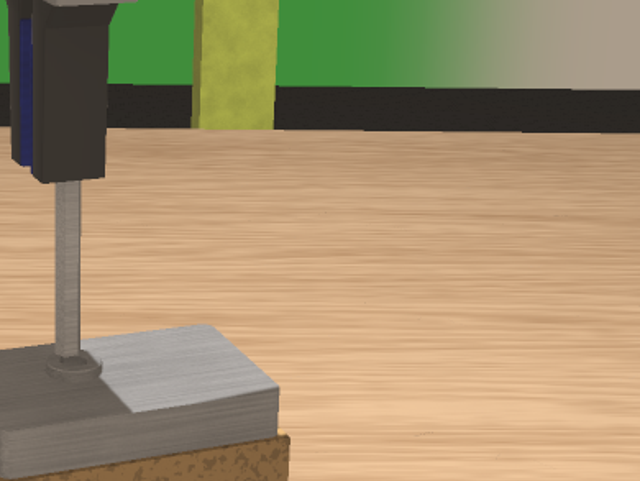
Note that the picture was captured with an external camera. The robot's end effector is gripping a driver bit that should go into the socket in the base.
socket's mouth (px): x=73, y=359
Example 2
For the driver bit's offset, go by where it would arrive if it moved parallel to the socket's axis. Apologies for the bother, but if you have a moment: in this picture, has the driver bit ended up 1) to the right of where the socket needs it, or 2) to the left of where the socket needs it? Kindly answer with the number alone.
2
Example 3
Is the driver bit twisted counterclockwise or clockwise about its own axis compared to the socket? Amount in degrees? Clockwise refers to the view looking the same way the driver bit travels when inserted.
Hard to tell from this view: somewhere between 9 deg clockwise and 20 deg counterclockwise. I'd look again from closer, or from another side.
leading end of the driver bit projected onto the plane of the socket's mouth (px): x=67, y=361
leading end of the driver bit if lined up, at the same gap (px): x=74, y=351
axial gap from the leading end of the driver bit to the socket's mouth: 2.4 mm
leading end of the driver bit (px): x=67, y=353
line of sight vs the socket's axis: 67 deg
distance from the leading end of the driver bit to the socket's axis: 2.1 mm
